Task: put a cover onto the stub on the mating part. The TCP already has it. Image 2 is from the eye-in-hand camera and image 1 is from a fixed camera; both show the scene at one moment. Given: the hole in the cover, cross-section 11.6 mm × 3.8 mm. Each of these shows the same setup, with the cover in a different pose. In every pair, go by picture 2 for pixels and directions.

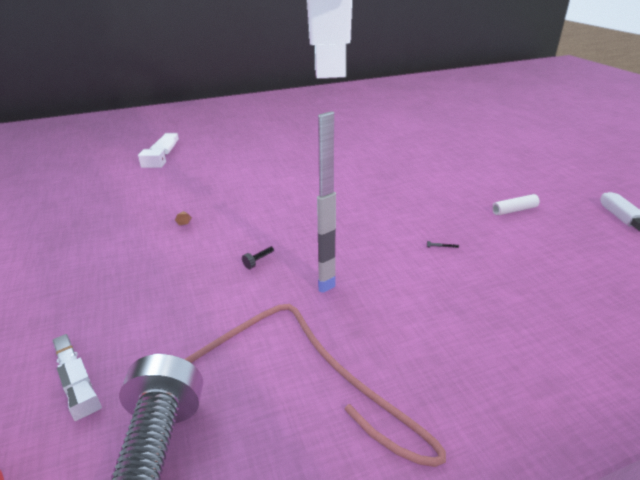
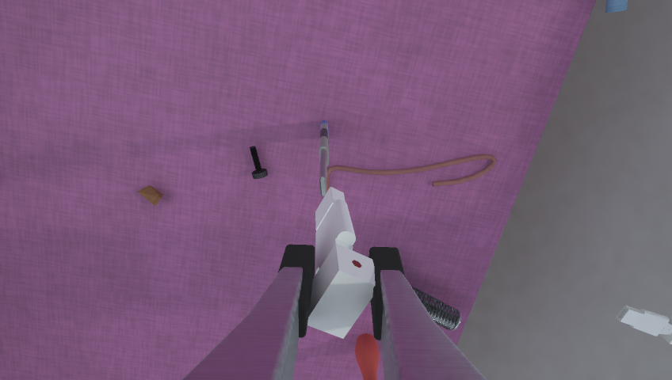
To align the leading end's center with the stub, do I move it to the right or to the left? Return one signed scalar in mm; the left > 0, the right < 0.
3.1
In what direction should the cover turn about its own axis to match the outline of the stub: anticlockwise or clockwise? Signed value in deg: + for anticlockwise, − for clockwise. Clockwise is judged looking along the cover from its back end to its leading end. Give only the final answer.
33
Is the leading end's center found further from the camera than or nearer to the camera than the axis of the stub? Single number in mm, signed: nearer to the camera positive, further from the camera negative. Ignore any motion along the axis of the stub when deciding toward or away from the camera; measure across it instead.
0.8
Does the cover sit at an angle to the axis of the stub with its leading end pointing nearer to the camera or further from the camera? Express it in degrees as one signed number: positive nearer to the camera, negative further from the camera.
3
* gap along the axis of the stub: 20.8 mm

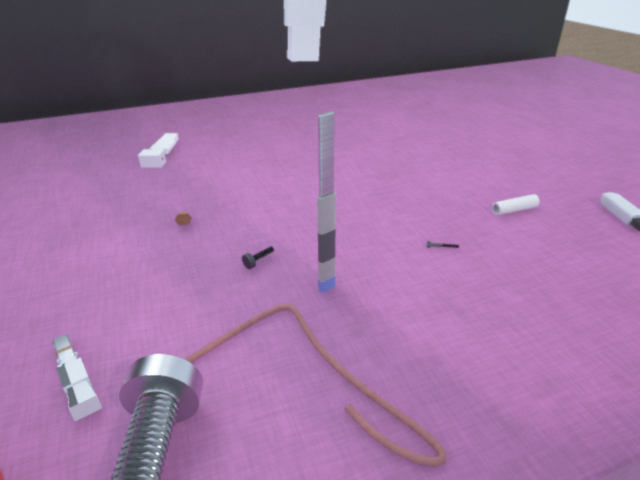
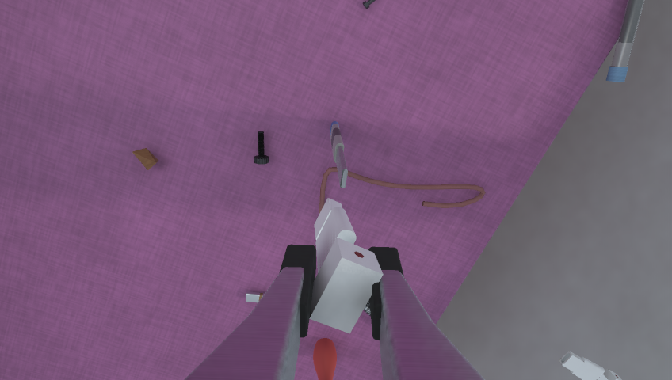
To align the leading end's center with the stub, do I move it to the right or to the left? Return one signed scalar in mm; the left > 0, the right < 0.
-10.1
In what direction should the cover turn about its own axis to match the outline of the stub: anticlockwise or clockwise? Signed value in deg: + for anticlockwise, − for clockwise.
18
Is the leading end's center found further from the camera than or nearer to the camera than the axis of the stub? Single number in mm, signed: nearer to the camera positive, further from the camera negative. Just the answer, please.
-6.3
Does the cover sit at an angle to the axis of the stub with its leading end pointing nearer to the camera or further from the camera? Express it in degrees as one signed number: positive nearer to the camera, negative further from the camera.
-3
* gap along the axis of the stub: 28.1 mm

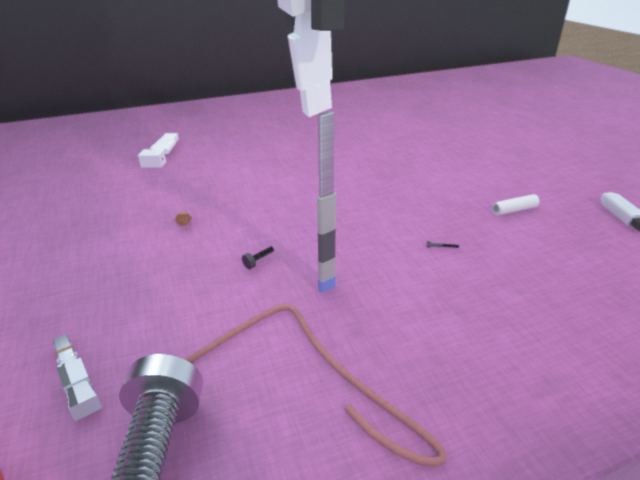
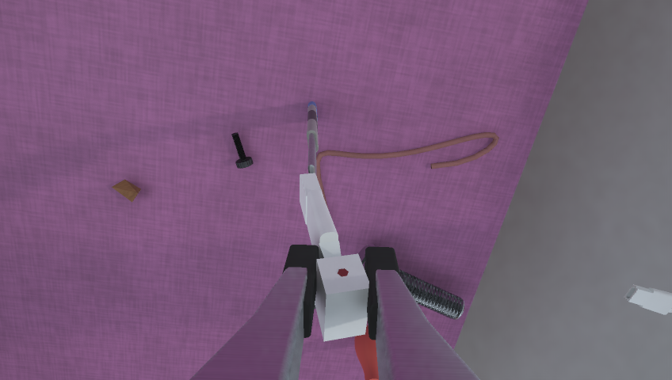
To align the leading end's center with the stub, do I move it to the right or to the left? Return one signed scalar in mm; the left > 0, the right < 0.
-2.1
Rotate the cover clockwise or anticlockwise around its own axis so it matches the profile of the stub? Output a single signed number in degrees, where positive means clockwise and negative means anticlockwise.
-7
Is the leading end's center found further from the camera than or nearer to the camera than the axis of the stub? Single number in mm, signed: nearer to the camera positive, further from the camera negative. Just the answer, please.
-4.4
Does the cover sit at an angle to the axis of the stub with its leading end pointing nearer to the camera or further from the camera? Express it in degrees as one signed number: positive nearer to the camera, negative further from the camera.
11
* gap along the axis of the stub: 2.1 mm

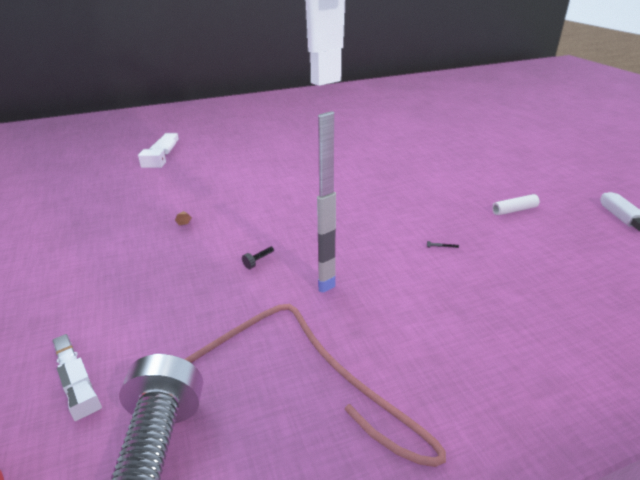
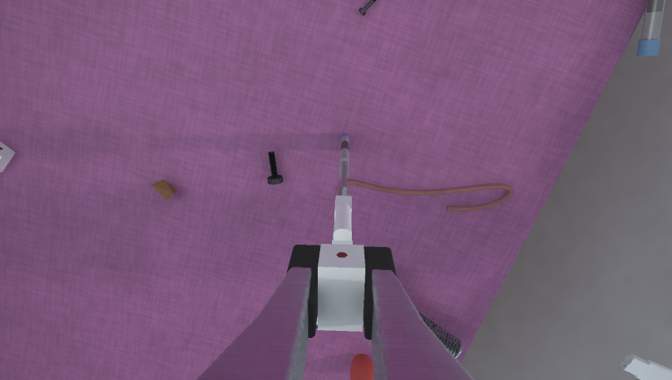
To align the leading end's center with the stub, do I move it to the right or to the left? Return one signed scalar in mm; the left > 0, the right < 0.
0.0
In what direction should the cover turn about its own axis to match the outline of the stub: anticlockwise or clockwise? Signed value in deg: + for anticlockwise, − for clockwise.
0
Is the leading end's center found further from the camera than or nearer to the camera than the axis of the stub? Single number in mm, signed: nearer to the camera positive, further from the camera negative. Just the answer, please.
0.0
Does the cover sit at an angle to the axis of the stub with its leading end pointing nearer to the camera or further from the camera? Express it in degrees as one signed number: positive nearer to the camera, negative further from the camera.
0
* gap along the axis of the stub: 16.9 mm

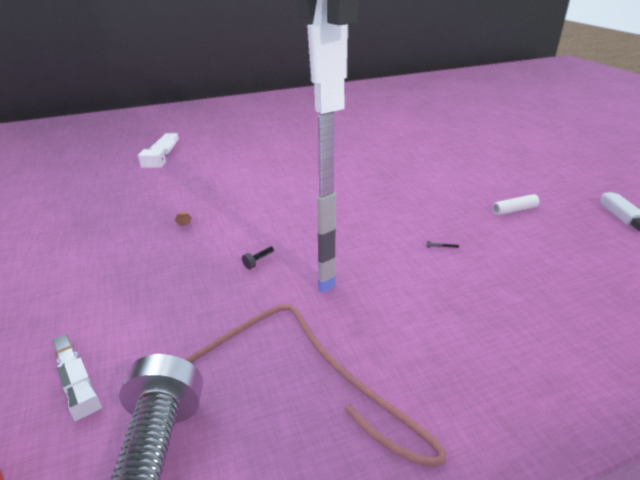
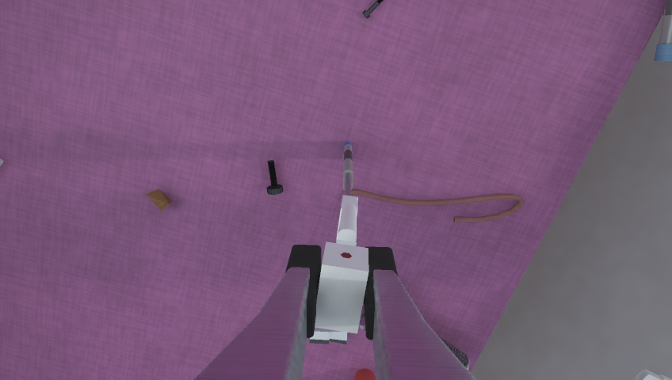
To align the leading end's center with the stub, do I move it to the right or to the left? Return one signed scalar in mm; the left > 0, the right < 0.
0.1
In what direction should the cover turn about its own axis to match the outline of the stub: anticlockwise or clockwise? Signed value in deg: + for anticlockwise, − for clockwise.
7
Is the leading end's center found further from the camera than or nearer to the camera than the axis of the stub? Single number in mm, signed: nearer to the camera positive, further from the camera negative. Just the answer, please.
2.6
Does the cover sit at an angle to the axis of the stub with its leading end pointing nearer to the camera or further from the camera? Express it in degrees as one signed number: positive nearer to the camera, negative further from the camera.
0
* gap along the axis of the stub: 1.2 mm

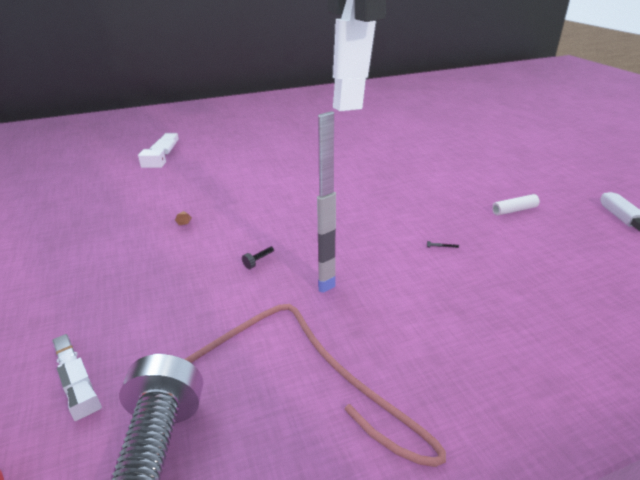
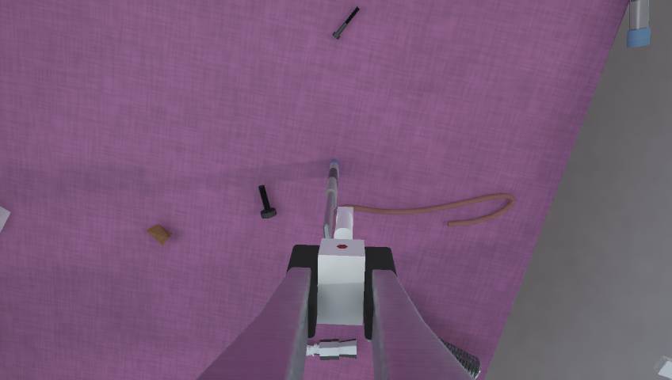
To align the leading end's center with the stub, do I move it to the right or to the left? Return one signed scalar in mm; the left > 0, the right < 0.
8.0
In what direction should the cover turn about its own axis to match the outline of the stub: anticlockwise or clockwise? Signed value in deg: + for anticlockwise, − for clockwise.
6
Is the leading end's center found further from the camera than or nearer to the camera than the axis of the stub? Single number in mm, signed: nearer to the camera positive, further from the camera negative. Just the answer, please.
8.7
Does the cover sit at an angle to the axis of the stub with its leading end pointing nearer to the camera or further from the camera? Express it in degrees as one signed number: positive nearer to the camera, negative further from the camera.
-6
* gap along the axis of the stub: 3.4 mm
